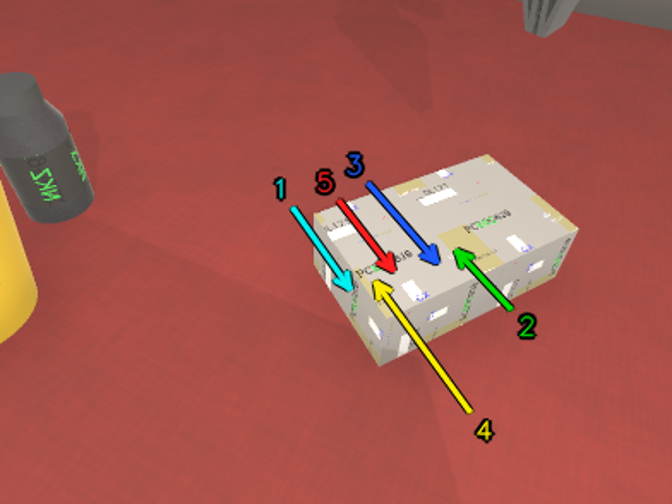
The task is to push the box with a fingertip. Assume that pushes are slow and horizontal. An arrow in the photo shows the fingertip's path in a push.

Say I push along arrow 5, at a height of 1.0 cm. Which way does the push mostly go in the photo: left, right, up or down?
down

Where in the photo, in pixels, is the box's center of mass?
(440, 247)

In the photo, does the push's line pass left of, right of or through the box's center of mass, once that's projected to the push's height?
Left of it

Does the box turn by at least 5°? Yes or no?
Yes
